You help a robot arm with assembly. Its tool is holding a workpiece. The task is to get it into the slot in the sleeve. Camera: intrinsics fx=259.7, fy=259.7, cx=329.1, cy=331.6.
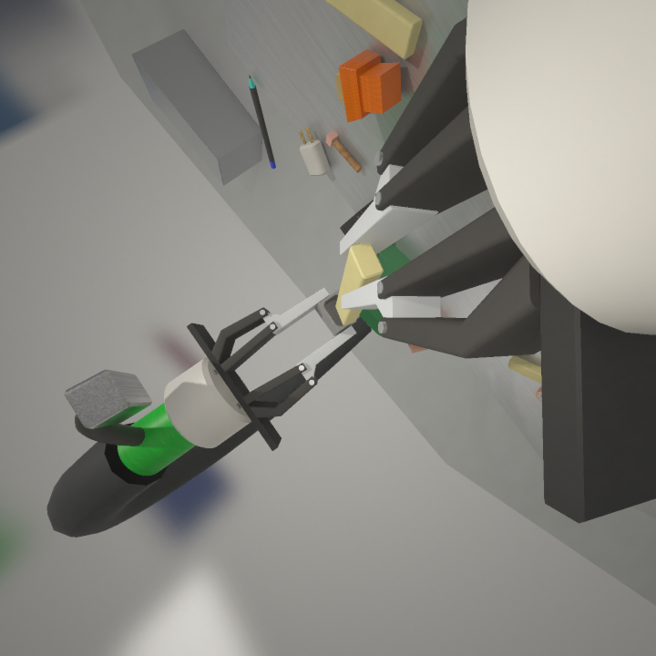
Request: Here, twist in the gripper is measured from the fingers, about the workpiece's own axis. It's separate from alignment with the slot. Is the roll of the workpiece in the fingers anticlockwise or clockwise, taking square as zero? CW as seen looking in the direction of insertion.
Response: anticlockwise

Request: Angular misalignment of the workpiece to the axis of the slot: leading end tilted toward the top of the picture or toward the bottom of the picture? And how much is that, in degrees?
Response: 7 degrees down

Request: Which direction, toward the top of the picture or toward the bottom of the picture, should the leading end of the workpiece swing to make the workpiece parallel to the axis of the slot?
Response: up

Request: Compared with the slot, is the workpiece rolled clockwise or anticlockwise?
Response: clockwise

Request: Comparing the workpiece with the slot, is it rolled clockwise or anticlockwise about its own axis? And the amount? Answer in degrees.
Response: 15 degrees clockwise

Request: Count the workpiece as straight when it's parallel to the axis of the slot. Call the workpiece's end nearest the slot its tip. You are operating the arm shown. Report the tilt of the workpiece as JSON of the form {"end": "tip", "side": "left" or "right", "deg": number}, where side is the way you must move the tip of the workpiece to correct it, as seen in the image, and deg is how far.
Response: {"end": "tip", "side": "left", "deg": 3}

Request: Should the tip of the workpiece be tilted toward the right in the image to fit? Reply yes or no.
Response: no

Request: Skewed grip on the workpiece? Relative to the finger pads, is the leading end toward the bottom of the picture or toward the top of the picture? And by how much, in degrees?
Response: 14 degrees down

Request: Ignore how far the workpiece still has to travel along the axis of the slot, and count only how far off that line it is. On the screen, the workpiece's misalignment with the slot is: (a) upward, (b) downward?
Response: (b) downward

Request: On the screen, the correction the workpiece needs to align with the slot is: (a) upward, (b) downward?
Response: (a) upward
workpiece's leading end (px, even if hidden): (345, 313)
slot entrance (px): (339, 310)
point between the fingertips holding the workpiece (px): (357, 275)
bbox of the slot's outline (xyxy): [322, 292, 355, 327]
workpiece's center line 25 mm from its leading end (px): (349, 302)
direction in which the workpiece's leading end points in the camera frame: [-0.06, 0.24, 0.97]
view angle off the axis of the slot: 15 degrees
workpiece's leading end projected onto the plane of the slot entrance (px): (345, 313)
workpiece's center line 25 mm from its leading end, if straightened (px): (351, 306)
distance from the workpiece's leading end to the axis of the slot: 6.0 mm
